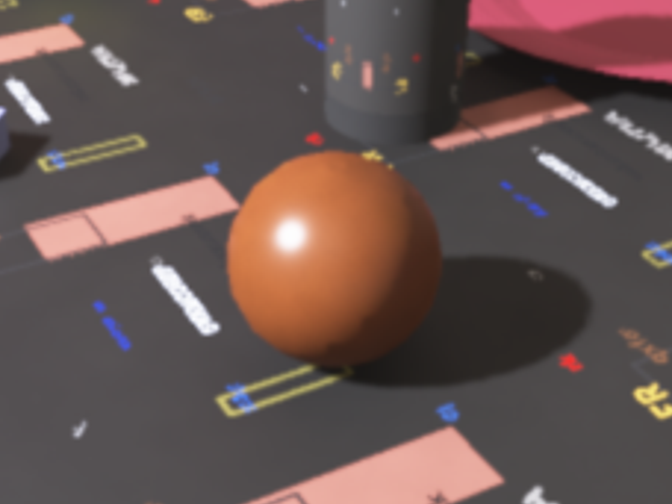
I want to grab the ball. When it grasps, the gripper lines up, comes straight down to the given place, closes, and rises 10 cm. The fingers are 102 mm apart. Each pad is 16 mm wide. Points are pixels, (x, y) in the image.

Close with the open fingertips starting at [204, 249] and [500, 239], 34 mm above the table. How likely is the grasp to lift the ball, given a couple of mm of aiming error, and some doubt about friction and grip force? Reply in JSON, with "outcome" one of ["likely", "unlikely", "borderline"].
{"outcome": "likely"}
